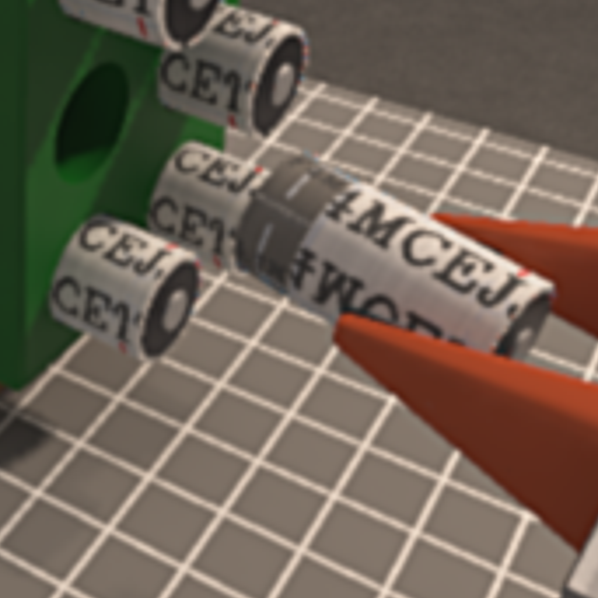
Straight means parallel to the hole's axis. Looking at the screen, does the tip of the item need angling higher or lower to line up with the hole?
Lower

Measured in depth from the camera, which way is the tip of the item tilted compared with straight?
Away from the camera

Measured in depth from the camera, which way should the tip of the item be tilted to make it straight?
Toward the camera

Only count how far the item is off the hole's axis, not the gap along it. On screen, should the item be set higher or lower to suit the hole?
higher

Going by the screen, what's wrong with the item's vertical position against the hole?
It's low

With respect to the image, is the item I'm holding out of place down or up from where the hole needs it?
down
